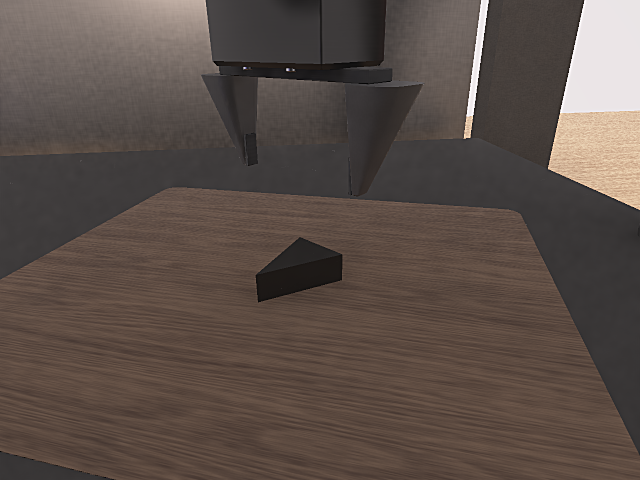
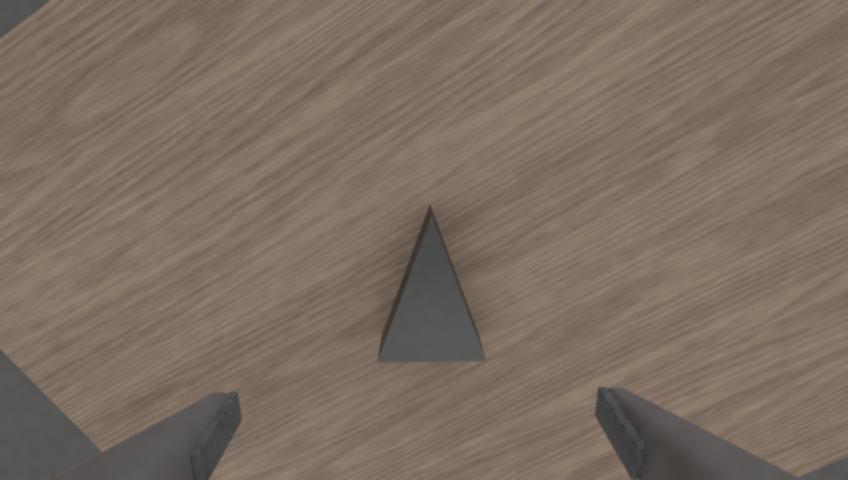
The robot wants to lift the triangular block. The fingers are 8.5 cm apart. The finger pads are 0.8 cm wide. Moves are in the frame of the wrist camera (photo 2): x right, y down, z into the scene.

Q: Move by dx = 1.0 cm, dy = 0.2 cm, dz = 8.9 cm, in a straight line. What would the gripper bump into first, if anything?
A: The table
